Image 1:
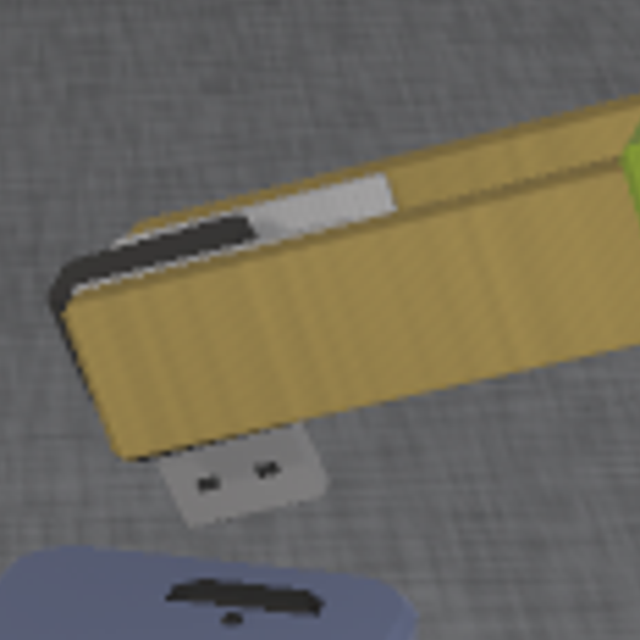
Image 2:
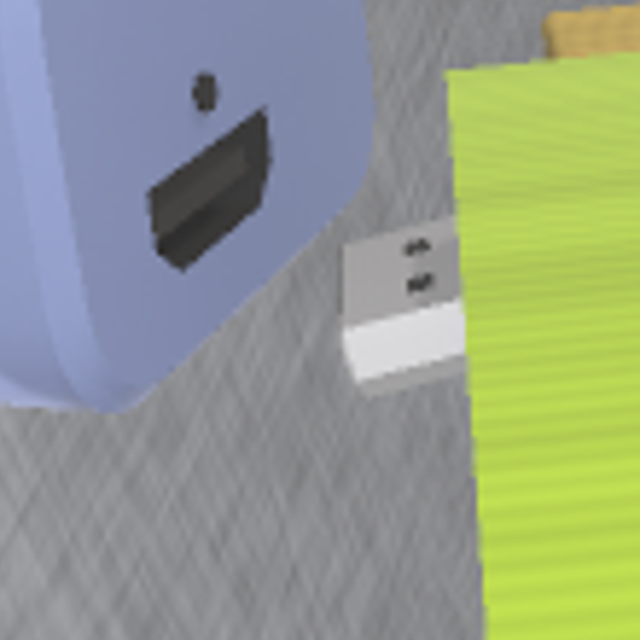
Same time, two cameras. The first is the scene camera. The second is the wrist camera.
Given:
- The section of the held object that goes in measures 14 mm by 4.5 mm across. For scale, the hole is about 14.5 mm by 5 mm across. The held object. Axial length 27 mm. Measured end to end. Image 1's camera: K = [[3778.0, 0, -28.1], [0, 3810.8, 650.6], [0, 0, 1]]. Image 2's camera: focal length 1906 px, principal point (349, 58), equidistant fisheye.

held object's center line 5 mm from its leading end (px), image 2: (443, 301)
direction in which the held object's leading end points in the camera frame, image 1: [0.42, 0.79, 0.44]
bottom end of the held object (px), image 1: (261, 501)
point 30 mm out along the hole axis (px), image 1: (244, 291)
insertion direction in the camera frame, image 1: [0.04, 0.89, 0.45]
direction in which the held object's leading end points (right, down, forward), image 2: [-0.96, 0.26, 0.06]
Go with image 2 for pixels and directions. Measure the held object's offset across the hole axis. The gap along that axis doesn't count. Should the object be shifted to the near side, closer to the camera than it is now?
Yes
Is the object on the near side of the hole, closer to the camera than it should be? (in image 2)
No
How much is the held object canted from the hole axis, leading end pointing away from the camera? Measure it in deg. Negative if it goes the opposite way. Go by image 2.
-17
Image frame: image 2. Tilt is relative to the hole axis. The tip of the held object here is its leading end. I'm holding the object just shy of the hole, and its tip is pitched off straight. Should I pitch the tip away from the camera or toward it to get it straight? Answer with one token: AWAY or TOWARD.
AWAY
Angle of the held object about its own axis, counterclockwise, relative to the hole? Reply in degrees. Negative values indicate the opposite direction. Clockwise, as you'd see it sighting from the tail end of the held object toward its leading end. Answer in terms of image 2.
-1
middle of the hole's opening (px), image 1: (247, 596)
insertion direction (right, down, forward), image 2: [-0.93, 0.02, 0.37]
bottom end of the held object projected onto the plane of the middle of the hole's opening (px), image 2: (240, 322)
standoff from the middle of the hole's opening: 6.2 mm
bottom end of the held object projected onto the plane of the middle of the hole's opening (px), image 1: (262, 561)
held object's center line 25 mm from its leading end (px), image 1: (154, 276)
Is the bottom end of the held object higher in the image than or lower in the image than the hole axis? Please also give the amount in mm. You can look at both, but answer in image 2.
lower, 6.7 mm
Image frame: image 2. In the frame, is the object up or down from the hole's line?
It's down from the line in the frame.
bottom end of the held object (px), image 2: (349, 325)
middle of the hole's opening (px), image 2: (216, 192)
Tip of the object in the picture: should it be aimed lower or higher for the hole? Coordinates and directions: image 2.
higher
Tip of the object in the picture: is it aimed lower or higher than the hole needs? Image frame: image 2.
lower
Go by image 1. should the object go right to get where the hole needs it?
no
